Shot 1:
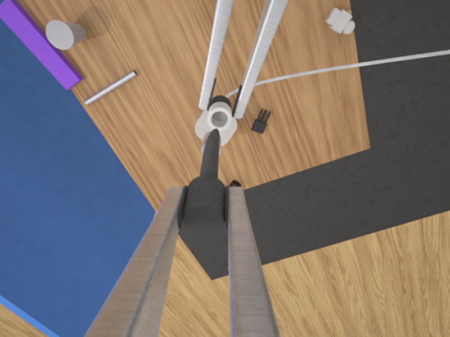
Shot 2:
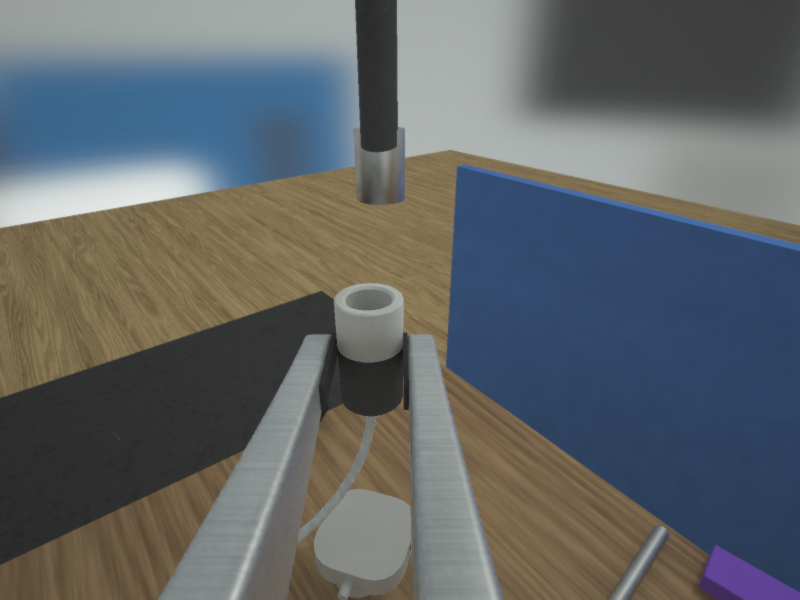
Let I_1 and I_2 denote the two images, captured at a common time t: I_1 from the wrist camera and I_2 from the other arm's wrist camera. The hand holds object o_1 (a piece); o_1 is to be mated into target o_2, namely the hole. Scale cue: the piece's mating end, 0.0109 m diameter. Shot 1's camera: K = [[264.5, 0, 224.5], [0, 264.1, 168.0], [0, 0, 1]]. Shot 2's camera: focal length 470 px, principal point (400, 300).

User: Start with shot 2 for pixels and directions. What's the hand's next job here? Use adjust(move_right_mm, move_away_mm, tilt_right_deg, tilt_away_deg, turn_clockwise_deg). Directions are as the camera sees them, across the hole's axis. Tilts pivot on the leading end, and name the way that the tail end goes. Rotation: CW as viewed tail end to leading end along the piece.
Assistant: adjust(-3.4, -4.5, 0, -3, 0)

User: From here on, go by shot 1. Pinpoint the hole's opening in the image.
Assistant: (219, 119)

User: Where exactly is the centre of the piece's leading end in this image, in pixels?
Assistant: (212, 138)

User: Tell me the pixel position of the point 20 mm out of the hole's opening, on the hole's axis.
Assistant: (219, 131)

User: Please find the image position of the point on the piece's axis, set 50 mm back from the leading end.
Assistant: (206, 191)

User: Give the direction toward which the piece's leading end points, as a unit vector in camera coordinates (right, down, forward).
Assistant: [0.01, -0.56, 0.83]

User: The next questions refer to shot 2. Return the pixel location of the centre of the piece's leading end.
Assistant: (380, 199)

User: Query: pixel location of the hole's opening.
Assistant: (368, 297)

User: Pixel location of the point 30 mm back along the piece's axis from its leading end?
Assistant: (377, 47)

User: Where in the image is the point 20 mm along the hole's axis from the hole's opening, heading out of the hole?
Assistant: (365, 216)

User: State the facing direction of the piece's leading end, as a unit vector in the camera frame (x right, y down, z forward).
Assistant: [0.01, 0.90, 0.43]

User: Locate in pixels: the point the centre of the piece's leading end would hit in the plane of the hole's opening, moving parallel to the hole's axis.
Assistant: (382, 288)

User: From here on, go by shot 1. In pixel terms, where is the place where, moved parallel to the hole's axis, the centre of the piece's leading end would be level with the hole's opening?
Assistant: (213, 124)

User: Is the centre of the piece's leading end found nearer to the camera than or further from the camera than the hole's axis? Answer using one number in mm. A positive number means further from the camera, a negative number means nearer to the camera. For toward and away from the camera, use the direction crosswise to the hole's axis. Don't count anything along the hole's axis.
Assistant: 4.0

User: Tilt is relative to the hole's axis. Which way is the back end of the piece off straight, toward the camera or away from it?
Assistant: Away from the camera, by 3°.

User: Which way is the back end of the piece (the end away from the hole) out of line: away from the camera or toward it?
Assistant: Away from the camera
